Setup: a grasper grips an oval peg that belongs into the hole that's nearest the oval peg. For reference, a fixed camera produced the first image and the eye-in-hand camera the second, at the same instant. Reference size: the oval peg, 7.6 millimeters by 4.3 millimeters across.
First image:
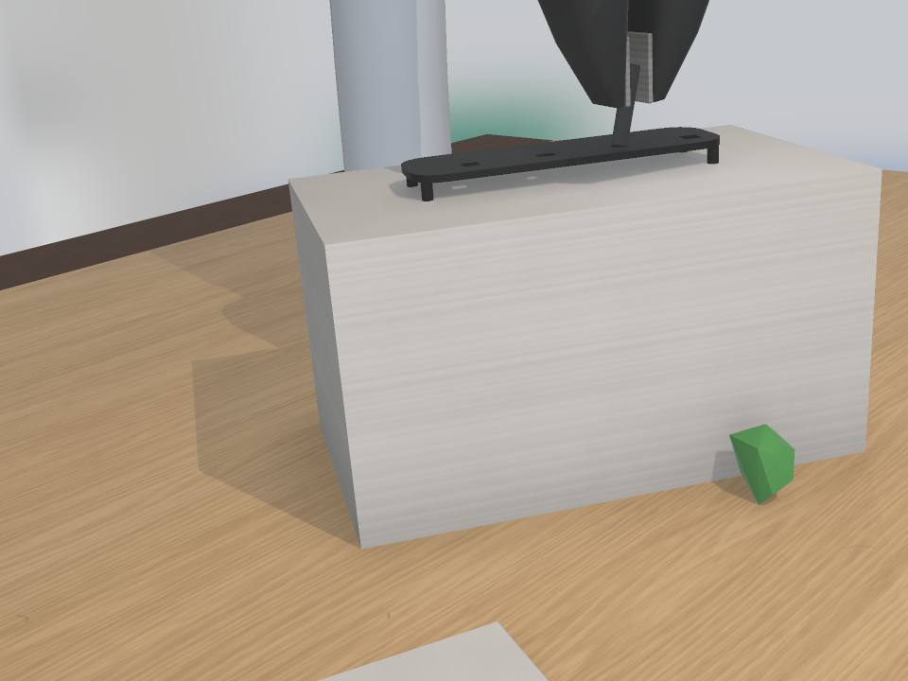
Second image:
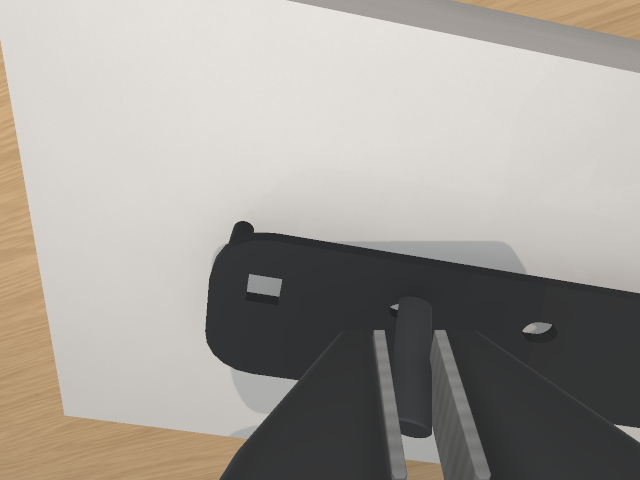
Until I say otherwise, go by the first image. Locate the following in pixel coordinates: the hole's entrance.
(618, 145)

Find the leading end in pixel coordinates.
(619, 145)

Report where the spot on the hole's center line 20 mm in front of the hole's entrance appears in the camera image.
(617, 99)

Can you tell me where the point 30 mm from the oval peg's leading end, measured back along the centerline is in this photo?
(630, 74)

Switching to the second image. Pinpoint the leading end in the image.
(415, 303)

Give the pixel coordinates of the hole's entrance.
(405, 312)

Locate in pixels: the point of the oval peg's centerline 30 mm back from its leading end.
(410, 408)

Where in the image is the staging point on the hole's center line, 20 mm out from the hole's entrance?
(420, 379)

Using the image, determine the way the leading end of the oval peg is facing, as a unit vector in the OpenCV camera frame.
[0.22, -0.50, 0.84]

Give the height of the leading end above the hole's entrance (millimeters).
1 mm

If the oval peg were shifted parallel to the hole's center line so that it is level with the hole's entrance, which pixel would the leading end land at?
(414, 301)

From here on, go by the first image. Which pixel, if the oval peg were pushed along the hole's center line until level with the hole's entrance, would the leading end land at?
(619, 147)

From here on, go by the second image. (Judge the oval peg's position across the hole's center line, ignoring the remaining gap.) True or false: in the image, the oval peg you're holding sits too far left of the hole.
False

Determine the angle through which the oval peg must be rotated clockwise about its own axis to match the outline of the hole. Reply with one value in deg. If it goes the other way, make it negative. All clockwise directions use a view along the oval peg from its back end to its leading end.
2

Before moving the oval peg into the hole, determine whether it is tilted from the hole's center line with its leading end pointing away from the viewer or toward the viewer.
Away

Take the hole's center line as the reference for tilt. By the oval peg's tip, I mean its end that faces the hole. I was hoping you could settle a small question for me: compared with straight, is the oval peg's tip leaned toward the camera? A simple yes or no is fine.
No

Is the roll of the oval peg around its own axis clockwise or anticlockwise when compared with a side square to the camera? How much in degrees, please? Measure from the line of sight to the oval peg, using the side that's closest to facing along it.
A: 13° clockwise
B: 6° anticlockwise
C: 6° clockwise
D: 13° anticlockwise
A

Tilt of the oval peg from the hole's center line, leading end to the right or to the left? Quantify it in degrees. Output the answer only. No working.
Right, 10°

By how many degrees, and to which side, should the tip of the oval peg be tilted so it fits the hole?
10° to the left

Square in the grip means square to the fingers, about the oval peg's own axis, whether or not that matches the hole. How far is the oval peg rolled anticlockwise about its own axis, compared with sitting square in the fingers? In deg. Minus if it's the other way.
-10

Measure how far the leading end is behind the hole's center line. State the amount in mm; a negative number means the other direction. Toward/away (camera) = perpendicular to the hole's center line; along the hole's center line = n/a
-3

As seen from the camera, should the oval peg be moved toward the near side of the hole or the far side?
far

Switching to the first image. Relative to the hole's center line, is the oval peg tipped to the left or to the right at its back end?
Right
